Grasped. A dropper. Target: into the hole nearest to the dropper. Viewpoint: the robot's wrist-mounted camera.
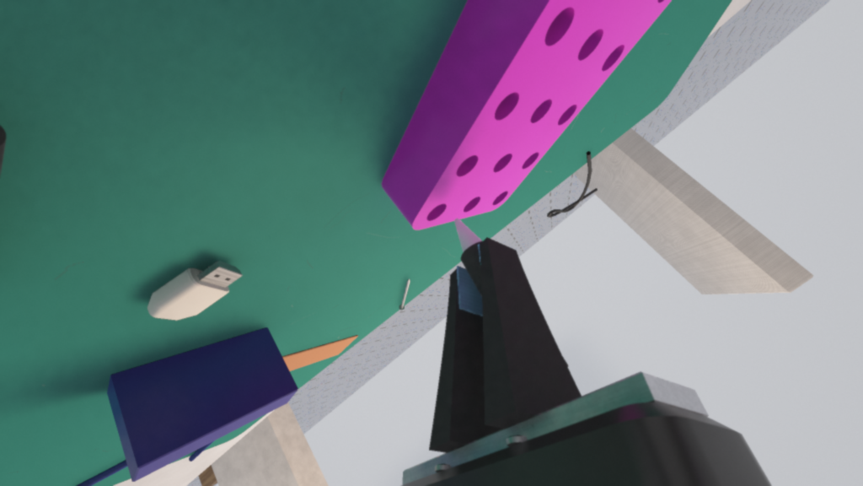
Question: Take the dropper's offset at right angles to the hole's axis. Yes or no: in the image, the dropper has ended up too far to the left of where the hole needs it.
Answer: No
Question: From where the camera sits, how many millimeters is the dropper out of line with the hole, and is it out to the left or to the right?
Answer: 5.0 mm, to the right
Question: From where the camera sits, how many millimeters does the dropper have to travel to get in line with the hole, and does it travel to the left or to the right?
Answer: 5.0 mm, to the left
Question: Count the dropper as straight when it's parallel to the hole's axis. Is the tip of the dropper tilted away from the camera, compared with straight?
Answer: Yes
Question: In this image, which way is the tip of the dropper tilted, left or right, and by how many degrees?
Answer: Right, 8 degrees
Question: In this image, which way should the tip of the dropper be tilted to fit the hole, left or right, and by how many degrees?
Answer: Left, 8 degrees
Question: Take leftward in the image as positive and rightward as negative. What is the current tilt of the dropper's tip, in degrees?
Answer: -8°
